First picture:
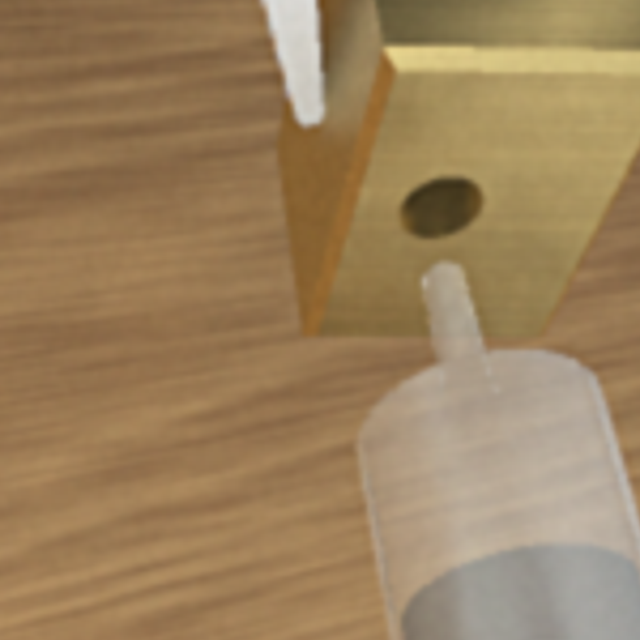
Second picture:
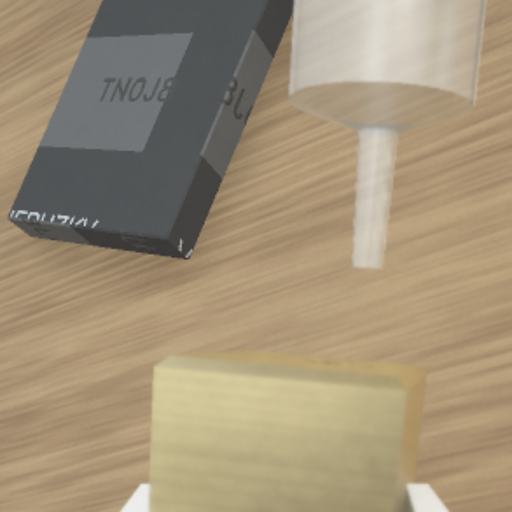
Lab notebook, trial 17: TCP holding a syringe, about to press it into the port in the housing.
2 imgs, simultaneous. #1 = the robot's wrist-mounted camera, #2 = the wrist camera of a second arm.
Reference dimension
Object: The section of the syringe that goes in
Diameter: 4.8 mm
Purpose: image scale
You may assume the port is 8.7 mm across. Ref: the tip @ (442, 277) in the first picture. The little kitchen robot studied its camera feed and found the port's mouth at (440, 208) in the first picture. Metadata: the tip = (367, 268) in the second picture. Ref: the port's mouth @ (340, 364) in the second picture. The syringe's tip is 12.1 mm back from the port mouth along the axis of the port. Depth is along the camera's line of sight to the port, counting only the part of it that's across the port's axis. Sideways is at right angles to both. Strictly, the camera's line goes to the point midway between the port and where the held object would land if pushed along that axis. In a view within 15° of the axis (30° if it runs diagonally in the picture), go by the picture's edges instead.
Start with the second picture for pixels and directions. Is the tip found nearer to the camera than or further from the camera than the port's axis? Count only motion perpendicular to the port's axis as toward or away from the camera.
nearer
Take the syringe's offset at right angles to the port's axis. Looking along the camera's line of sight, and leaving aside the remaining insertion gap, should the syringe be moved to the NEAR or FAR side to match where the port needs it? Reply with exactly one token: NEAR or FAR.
FAR
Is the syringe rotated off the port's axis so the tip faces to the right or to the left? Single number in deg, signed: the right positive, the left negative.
+1
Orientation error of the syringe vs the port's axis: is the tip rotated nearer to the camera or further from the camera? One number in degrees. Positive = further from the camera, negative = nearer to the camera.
+1
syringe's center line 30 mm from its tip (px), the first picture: (502, 536)
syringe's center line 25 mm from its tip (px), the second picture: (385, 42)
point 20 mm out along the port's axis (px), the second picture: (355, 203)
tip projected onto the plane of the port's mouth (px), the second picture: (357, 366)
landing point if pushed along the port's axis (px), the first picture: (423, 185)
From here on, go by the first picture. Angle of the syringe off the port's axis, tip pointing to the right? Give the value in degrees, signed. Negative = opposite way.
-1
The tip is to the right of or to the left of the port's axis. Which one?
left
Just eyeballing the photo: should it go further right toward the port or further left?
It should go further right.
